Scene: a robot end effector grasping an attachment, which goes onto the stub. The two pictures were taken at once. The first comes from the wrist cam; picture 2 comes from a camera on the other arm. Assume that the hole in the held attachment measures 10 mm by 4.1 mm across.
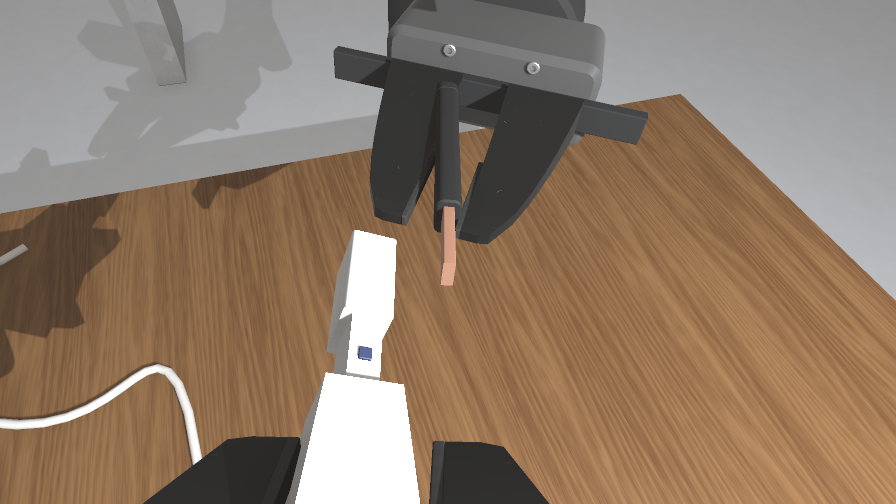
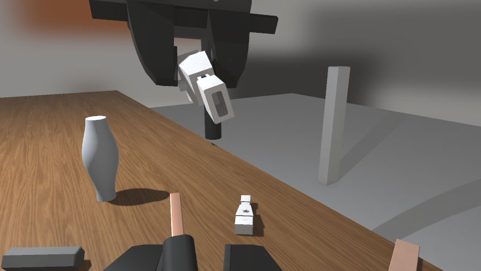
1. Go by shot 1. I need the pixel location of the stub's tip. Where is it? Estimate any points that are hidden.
(448, 274)
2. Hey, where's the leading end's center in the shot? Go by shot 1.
(365, 257)
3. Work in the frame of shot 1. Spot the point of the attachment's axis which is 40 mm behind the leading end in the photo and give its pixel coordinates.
(348, 453)
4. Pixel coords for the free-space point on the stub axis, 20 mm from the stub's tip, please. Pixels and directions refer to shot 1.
(448, 336)
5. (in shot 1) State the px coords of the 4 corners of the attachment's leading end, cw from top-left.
(353, 228), (397, 238), (376, 283), (336, 275)
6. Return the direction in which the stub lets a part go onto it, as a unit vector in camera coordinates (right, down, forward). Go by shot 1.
[-0.01, -0.71, 0.70]
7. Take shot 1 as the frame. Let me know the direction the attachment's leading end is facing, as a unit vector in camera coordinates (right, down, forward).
[-0.05, -0.71, 0.70]
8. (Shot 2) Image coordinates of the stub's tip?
(176, 204)
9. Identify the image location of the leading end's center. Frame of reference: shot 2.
(220, 104)
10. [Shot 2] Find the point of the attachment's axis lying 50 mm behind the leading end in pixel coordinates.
(200, 80)
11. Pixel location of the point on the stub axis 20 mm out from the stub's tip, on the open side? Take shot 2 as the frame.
(174, 175)
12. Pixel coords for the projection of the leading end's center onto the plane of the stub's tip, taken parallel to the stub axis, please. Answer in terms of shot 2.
(232, 121)
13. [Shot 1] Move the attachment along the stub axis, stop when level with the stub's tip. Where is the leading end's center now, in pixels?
(375, 190)
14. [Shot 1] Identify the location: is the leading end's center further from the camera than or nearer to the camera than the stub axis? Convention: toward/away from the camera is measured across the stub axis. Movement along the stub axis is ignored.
nearer
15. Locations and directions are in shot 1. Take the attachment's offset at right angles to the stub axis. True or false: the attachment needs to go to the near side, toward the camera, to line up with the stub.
False
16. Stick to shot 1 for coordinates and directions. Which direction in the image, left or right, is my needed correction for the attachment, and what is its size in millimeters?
Right, 19.2 mm
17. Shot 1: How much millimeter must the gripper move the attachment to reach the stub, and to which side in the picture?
19.2 mm to the right
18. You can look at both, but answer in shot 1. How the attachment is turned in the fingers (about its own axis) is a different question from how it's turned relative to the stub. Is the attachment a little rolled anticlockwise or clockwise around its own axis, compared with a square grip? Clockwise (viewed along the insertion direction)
clockwise
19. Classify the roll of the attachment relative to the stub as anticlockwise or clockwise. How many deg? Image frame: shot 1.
clockwise, 15.9°
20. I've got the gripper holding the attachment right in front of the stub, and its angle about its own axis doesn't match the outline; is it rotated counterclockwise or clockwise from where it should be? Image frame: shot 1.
It's rotated 15.9° clockwise from where it should be.
